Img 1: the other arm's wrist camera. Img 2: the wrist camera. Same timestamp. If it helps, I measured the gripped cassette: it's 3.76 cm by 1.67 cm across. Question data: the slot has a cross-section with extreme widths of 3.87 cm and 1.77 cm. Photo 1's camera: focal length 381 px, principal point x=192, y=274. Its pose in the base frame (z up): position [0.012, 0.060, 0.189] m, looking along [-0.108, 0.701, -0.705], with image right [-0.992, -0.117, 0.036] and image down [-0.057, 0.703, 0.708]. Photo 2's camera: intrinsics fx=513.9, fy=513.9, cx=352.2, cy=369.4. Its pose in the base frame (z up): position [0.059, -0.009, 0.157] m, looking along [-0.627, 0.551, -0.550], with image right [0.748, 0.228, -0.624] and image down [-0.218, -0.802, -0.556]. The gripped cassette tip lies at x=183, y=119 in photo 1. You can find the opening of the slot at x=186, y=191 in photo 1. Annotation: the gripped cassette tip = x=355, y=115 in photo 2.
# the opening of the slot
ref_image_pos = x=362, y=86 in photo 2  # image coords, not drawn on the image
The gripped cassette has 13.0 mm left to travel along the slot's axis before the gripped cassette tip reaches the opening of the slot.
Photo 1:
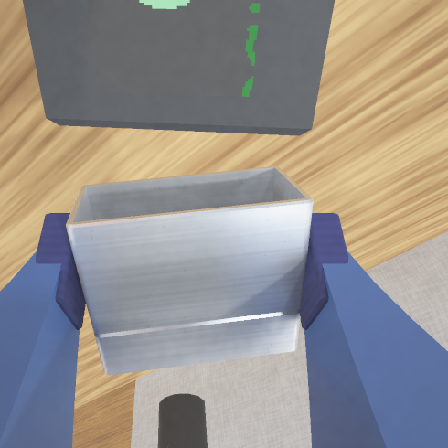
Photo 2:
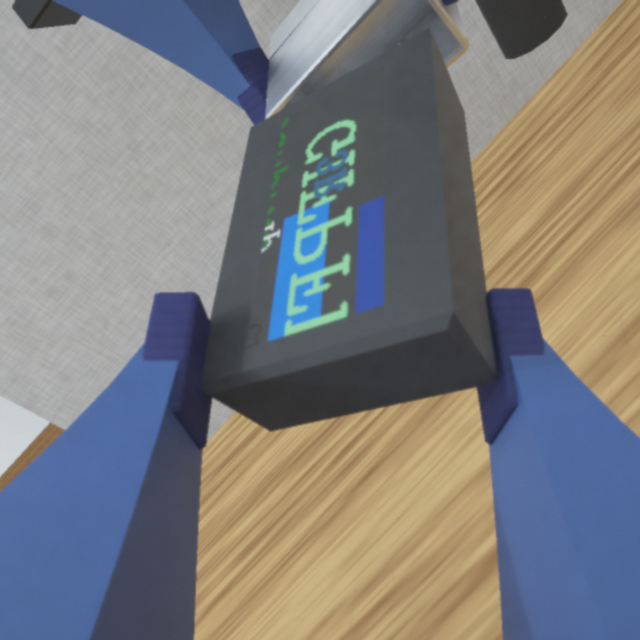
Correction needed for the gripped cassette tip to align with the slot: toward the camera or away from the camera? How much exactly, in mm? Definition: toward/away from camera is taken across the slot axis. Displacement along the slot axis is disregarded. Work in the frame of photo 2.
away, 2 mm
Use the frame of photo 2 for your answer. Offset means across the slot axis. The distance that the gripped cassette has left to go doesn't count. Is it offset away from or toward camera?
Toward
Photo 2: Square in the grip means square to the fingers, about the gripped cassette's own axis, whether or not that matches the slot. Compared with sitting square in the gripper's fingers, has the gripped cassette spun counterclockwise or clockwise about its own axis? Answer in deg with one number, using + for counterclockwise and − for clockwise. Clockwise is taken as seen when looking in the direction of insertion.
30
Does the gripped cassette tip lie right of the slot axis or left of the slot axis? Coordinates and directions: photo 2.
left
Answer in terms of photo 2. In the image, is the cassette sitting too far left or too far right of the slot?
Left
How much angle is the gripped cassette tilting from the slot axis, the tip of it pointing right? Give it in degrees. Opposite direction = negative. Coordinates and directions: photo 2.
5
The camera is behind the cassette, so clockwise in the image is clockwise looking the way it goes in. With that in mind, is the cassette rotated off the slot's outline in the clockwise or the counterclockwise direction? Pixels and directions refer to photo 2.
It's rotated off in the clockwise direction.
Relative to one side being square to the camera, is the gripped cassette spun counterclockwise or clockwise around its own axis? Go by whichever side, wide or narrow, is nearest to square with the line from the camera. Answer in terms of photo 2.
counterclockwise
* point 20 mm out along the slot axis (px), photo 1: x=177, y=68
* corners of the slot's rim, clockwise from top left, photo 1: x=86, y=186, x=274, y=167, x=306, y=198, x=72, y=222
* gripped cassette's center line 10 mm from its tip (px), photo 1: x=182, y=46
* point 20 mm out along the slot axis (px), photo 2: x=367, y=147
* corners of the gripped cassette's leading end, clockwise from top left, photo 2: x=260, y=125, x=425, y=34, x=455, y=104, x=301, y=177
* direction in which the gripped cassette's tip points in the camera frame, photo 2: [0.03, -0.86, 0.50]
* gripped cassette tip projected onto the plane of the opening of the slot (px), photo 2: x=352, y=77
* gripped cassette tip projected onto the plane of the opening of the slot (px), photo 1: x=188, y=196
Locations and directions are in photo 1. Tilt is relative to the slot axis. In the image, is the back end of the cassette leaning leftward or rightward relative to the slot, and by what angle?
Rightward, 4°
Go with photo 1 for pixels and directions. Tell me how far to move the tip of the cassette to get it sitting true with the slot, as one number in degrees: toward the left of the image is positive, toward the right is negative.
-4°
